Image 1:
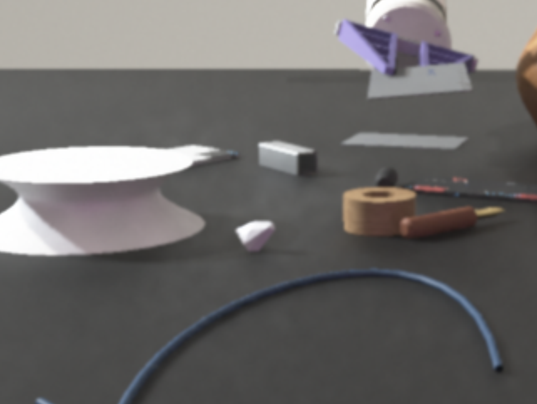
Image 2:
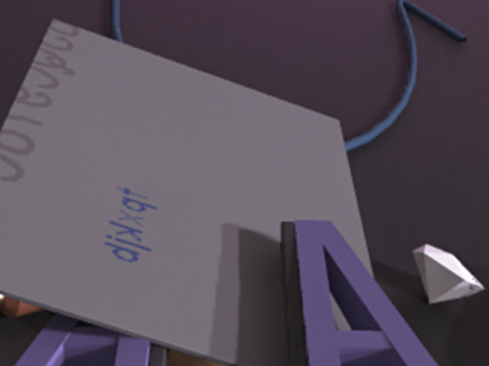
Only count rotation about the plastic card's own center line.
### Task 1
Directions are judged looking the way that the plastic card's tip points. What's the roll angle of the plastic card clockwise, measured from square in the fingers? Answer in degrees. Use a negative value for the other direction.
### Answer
+20
